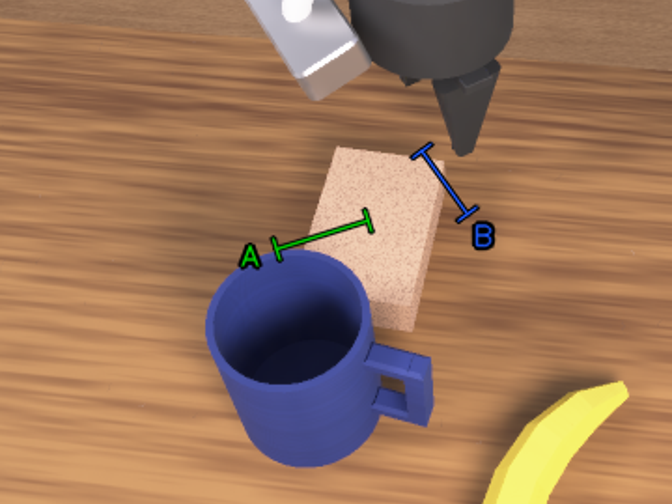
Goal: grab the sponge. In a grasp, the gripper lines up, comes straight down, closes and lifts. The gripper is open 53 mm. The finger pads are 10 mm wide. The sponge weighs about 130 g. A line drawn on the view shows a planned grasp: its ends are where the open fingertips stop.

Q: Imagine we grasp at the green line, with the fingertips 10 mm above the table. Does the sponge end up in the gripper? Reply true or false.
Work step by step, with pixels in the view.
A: Open fingertips: [276, 249] and [368, 220]
Way in: a finger hits the sponge at [365, 197].
Answer: false
